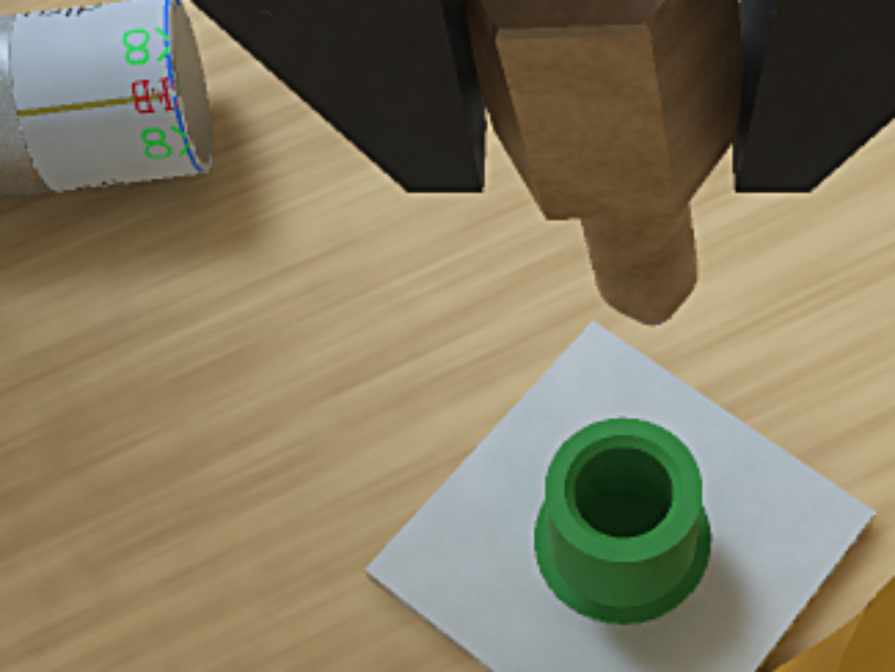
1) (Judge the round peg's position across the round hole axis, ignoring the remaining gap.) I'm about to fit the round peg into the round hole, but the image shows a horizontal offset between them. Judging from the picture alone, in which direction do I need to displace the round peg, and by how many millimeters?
Left, 2.5 mm.
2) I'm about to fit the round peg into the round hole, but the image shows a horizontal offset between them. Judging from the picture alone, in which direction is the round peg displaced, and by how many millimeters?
Right, 2.5 mm.
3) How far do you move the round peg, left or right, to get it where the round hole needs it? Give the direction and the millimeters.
2.5 mm left
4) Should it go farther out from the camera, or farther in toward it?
Farther in toward the camera, 4.4 mm.
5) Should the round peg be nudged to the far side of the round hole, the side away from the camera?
No
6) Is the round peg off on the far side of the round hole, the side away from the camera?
Yes
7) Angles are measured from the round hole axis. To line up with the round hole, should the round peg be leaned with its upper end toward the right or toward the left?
Its upper end should be leaned toward the right.
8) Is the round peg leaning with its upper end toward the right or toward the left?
Its upper end is leaning toward the left.
